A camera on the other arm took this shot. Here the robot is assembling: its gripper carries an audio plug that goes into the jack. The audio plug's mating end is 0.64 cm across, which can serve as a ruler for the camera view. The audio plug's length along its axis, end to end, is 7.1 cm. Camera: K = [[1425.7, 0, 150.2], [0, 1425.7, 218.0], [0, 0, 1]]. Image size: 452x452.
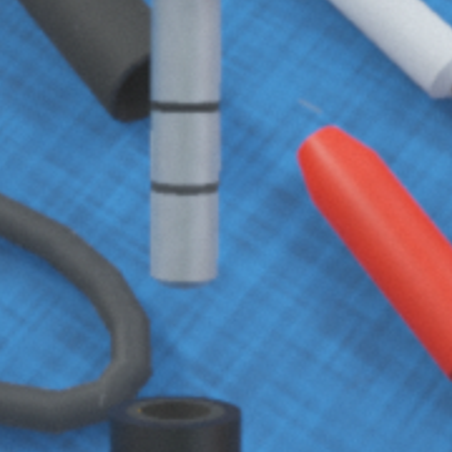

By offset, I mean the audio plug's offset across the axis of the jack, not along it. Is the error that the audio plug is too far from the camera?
Yes

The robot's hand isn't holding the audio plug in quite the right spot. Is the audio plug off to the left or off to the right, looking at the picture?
It's off to the right.

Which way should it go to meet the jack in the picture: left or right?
Left

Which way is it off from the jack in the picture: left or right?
Right
